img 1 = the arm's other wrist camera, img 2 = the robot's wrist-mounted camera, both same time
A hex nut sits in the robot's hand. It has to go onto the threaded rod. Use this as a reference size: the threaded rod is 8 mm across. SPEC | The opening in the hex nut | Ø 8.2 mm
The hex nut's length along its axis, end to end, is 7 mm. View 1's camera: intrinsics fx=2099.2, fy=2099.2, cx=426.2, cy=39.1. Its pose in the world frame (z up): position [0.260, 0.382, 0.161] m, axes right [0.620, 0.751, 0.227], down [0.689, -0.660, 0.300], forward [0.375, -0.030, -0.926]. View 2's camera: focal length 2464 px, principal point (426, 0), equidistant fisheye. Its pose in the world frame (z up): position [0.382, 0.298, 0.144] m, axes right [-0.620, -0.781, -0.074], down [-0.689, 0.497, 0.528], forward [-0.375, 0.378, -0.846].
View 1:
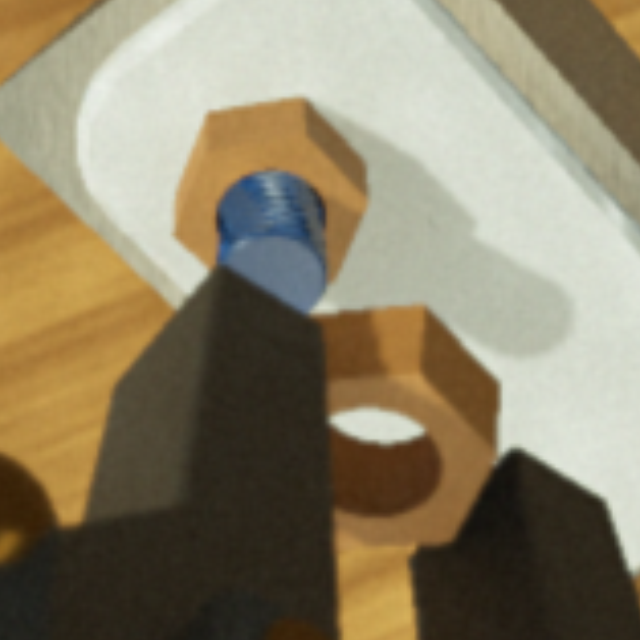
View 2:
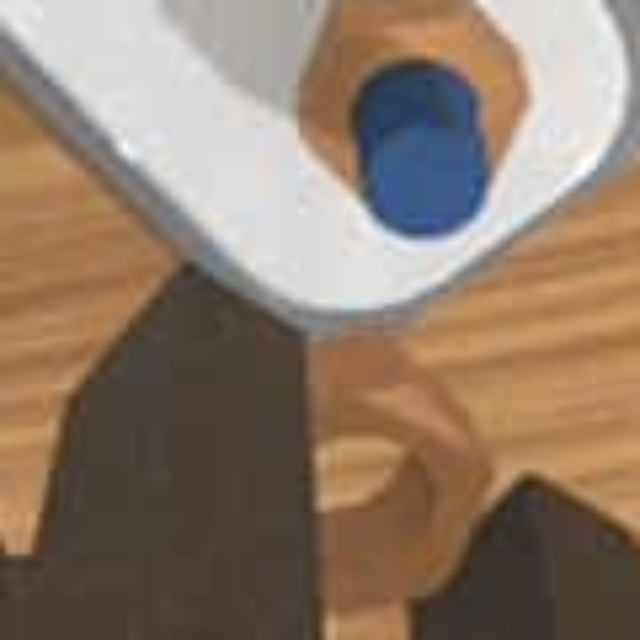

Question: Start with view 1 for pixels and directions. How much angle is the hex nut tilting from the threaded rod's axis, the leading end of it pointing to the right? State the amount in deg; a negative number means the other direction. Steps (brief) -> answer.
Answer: Leading end at (381, 389)
10 mm back along its center line: (367, 503)
If it were straight, that would be at (391, 490)
The difference has a component of 24.6 px to the left
At about 17.64 px/mm, that's 24.6 / 17.64 = 1.4 mm
Its tail end leans asin(1.4 / 10) = 8° that way, so its leading end points to the right
Final answer: 8
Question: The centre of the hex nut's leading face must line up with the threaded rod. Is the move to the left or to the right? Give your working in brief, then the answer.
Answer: Leading end at (381, 389), threaded rod at (272, 281)
Gap along the axis ≈ 19.8 mm
Pushed straight on, it lands at (364, 226)
Its miss has a component of 95.5 px to the right
Scale that way ≈ 14.36 px/mm
Offset = 95.5 / 14.36 = 6.7 mm
Final answer: Left
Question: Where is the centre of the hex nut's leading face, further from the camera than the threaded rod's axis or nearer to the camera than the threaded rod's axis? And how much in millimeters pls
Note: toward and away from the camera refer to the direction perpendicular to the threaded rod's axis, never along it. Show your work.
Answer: View 1: leading end at (381, 389), threaded rod at (272, 281)
View 2: leading end at (332, 441), threaded rod at (426, 186)
Let g be the gap along the axis, d the offset away from view 1's camera, and s the offset to the right in view 1
s ≈ 6.6 mm
In view 1 it looks 6.8 mm out along the axis: 0.52 g + 0.85 d - 0.04 s = 6.8
In view 2 it looks 12.6 mm out along the axis: 0.5 g - 0.86 d - 0.09 s = 12.6
Solving: g = 19.8 mm, d = -3.8 mm
Final answer: Nearer, 3.8 mm
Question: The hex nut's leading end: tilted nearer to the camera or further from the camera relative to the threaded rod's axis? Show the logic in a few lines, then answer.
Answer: If it were straight, the hex nut would be seen about 35° from end-on
It's seen about 40° from end-on
Its tail end leans 40 - 35 = 5° further from the camera, so its leading end points nearer to the camera
Final answer: Nearer
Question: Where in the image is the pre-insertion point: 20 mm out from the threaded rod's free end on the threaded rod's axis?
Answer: (276, 452)
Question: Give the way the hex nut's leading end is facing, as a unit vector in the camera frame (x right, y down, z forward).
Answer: [0.06, -0.50, 0.86]
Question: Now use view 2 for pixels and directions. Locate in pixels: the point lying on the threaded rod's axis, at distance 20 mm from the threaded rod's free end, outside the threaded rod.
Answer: (456, 374)
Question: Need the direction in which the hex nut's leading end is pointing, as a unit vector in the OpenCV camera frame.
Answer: [-0.21, -0.33, 0.92]
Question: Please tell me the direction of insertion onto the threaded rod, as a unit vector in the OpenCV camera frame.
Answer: [-0.08, -0.42, 0.90]
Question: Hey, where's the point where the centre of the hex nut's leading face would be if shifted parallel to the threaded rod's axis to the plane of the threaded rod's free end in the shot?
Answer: (317, 251)
